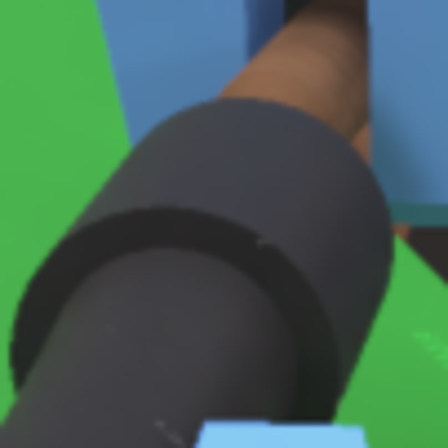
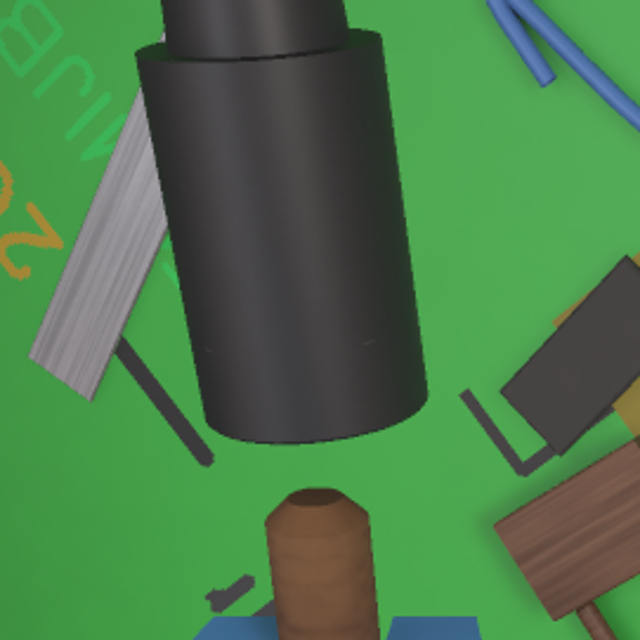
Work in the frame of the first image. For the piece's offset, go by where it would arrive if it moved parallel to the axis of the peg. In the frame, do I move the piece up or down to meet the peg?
up
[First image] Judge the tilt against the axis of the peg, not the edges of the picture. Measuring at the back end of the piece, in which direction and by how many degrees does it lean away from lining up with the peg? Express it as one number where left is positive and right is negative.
-3°
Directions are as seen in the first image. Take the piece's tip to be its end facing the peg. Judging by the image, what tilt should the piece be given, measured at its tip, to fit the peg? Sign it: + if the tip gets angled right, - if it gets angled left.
3°
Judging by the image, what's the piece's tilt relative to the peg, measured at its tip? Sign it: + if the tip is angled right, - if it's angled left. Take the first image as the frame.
-3°
